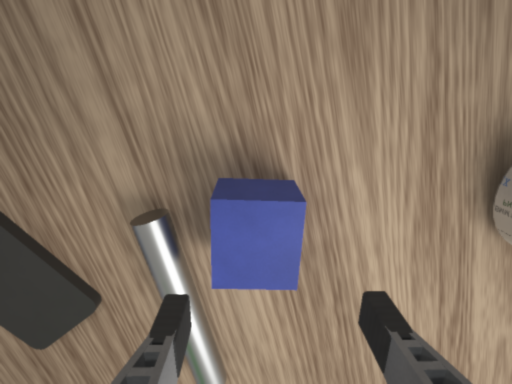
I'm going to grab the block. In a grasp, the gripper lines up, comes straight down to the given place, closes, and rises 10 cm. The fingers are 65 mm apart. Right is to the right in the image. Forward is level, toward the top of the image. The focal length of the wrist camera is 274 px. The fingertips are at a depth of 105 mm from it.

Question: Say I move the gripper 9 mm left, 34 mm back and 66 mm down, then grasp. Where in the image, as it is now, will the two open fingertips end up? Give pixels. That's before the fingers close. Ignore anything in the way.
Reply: (201, 278) and (302, 276)

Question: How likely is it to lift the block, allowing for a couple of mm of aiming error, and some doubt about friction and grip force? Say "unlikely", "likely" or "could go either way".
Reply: could go either way

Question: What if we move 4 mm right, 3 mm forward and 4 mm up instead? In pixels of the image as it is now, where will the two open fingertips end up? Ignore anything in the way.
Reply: (200, 312) and (376, 309)

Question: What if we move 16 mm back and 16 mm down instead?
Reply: (200, 313) and (342, 311)

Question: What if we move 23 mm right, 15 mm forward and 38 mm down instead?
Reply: (249, 229) and (378, 228)
